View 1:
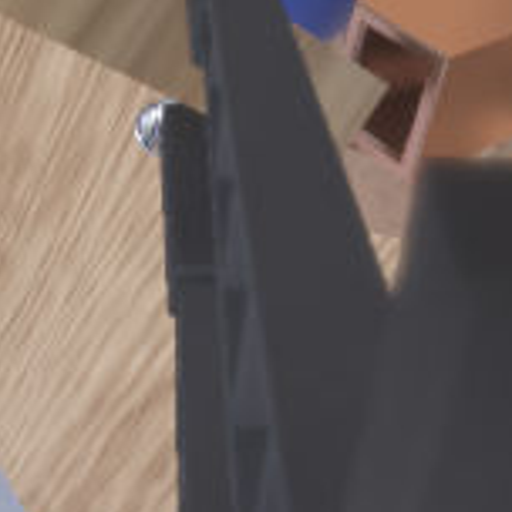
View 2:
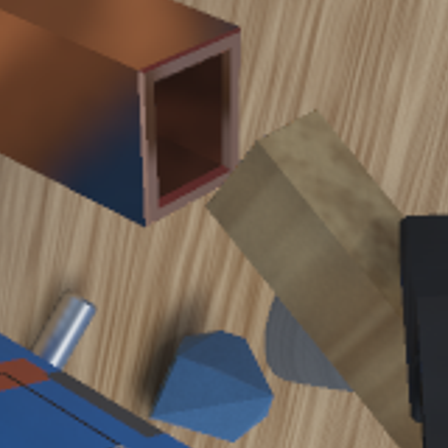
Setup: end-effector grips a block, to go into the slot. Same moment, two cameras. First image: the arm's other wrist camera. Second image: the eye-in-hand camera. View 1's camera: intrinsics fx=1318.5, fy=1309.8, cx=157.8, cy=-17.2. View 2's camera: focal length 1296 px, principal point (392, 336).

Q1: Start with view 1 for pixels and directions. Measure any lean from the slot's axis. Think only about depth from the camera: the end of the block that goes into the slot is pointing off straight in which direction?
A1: Away from the camera

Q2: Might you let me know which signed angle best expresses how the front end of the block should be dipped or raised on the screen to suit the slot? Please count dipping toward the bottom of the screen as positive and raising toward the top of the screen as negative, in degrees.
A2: -23°

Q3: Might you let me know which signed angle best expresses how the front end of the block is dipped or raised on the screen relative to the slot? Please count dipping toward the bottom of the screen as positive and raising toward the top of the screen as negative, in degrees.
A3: +23°

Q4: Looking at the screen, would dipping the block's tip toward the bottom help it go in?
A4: No
